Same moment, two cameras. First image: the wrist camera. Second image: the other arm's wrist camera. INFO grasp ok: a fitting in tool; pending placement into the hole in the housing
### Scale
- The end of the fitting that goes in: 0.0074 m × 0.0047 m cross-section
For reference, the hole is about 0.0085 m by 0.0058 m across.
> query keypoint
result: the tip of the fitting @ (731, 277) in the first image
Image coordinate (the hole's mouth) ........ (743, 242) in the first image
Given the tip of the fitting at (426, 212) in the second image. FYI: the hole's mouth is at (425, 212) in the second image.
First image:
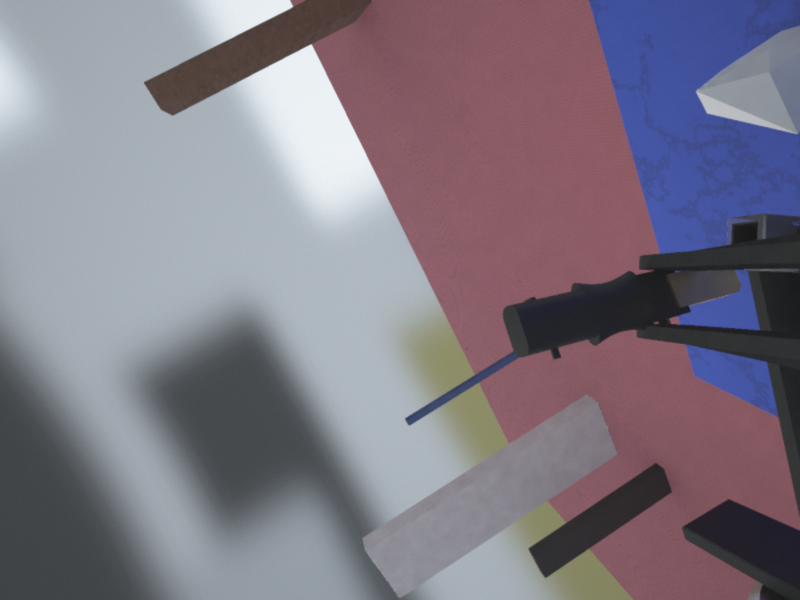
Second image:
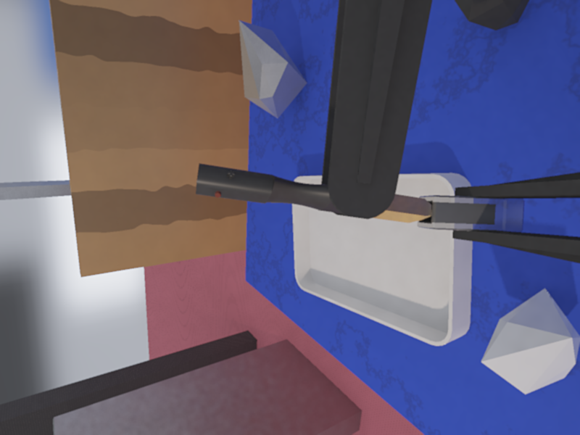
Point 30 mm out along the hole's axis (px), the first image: (635, 235)
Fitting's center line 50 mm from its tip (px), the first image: (556, 321)
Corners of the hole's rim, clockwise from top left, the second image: (420, 202), (431, 201), (430, 222), (419, 221)
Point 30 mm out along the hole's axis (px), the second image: (321, 208)
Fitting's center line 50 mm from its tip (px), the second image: (238, 185)
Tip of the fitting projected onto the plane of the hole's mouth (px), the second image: (437, 212)
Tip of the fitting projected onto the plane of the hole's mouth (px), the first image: (741, 277)

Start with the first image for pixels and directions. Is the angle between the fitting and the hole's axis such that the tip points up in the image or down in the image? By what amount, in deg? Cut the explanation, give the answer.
Up, 11°

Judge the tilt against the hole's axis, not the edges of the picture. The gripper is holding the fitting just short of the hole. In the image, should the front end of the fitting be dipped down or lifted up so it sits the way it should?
down

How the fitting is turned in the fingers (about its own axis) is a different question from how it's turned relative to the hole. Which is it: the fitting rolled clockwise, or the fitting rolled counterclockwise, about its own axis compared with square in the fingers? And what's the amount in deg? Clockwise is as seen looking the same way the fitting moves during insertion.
Counterclockwise, 18°

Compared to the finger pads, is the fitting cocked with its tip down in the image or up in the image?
Up

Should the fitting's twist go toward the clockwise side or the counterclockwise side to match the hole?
clockwise

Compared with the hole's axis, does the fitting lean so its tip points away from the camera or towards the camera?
Away

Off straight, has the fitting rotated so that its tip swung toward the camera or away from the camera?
Away from the camera
